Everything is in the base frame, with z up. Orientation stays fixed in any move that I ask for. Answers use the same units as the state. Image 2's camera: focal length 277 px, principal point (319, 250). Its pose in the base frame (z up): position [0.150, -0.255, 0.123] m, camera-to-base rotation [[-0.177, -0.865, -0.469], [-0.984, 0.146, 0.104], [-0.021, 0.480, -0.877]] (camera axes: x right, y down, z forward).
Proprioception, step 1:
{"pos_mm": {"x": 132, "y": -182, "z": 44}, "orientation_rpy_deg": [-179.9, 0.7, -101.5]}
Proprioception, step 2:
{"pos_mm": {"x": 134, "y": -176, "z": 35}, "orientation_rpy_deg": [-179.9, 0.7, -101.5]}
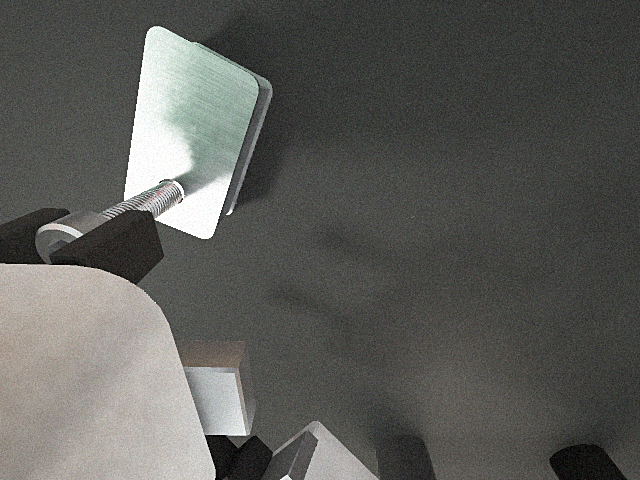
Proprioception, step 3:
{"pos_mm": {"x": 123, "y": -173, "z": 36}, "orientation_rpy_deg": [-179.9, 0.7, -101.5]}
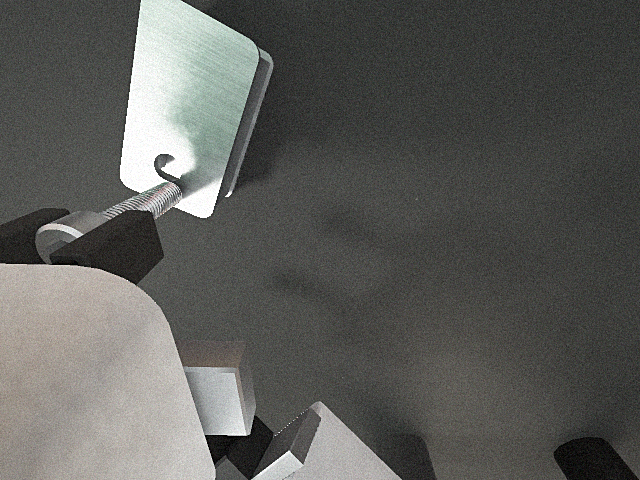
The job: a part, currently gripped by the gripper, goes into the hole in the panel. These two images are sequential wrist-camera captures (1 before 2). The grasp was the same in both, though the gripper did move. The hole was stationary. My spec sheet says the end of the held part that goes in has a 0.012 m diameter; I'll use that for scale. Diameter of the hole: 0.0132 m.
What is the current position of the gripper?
{"x": 123, "y": -173, "z": 36}
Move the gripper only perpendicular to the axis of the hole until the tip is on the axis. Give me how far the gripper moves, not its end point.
{"x": 11, "y": -2, "z": 0}
